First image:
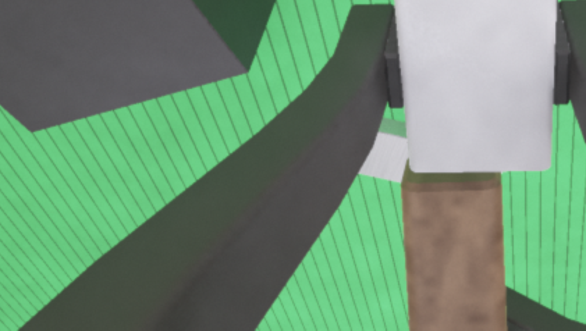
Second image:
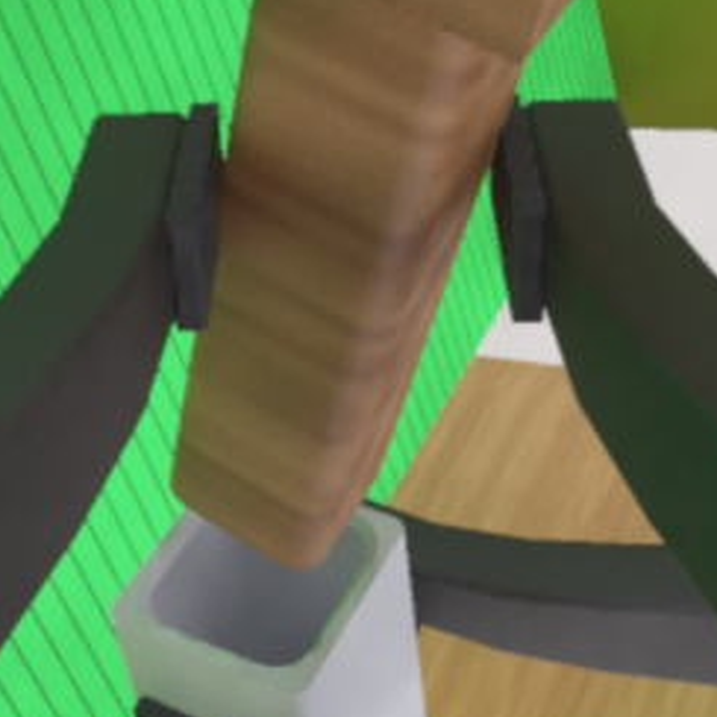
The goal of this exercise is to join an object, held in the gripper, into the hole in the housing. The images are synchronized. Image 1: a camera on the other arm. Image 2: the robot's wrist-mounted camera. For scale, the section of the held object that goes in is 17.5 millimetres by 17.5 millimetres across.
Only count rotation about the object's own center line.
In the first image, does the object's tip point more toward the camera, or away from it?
toward
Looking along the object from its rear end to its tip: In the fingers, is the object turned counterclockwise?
no
